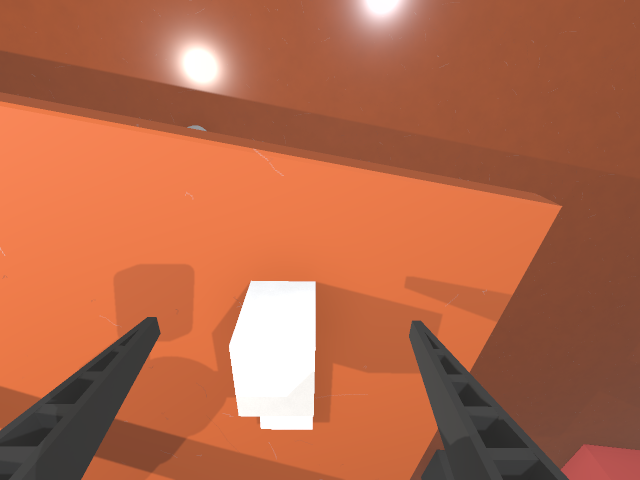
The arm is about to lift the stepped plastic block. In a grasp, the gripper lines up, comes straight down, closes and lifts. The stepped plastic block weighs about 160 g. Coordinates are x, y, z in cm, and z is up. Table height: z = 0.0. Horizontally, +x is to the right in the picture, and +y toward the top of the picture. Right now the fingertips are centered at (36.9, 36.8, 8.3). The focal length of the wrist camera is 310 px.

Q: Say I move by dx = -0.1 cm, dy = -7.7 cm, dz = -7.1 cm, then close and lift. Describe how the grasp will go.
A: It's held firmly, and lifts cleanly.

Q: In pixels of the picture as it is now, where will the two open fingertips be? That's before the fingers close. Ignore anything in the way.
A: (227, 341) and (366, 343)

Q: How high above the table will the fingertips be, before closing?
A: 1.2 cm

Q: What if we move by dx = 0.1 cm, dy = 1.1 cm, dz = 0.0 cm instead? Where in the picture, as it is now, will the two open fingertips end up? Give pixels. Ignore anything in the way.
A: (153, 301) and (415, 305)

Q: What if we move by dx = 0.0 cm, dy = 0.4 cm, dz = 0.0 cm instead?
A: (156, 317) and (411, 320)
